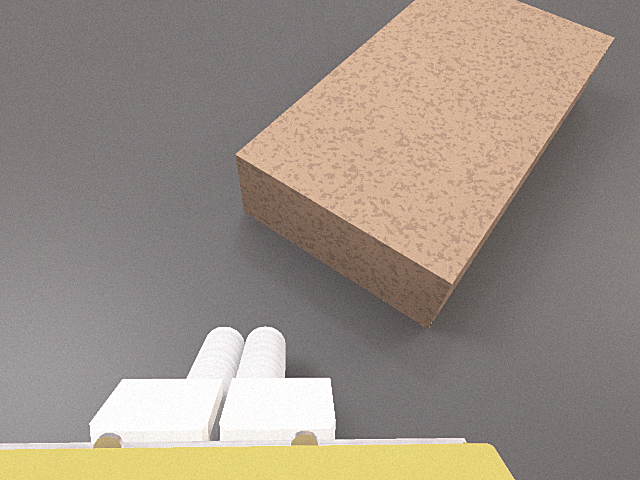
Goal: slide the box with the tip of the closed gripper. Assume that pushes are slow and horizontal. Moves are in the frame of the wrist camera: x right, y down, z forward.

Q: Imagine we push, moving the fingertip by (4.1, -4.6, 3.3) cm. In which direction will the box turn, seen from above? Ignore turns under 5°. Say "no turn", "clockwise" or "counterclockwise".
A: no turn

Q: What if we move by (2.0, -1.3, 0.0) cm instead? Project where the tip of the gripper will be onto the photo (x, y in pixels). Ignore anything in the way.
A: (313, 307)

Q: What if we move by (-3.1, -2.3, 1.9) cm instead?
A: (162, 272)
